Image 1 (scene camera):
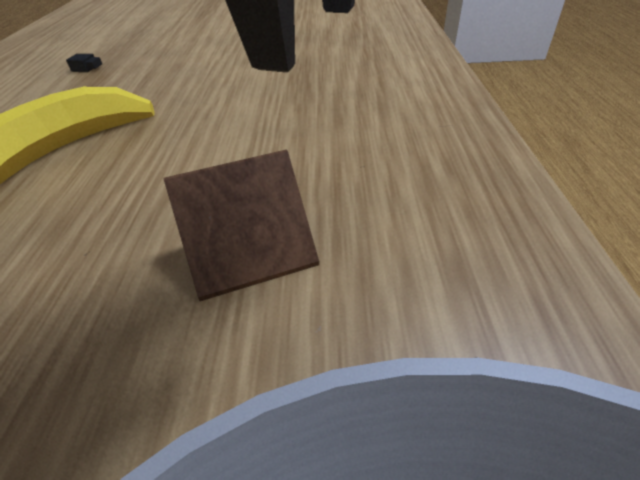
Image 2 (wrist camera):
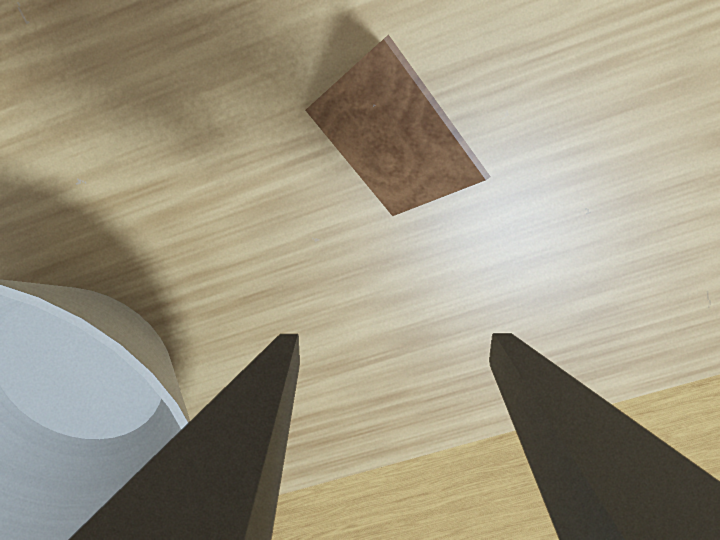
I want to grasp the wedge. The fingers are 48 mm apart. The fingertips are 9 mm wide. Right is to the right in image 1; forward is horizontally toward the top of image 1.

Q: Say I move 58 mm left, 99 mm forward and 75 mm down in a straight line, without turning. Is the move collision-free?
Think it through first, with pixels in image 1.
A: Path of the gripper's tip: (311, 36) to (224, 123)
Height above the table: 105 mm to 30 mm
Nothing is in the way.
Answer: Yes
